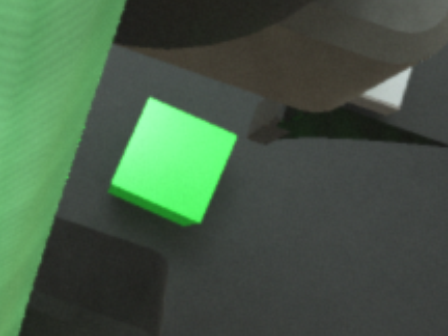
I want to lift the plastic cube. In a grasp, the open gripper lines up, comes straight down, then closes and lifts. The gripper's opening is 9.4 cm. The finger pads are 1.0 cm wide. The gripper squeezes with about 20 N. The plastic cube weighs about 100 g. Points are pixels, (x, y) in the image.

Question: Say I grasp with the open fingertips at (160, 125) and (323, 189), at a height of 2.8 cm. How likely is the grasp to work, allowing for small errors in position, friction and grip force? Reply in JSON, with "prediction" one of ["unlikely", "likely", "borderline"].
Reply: {"prediction": "unlikely"}
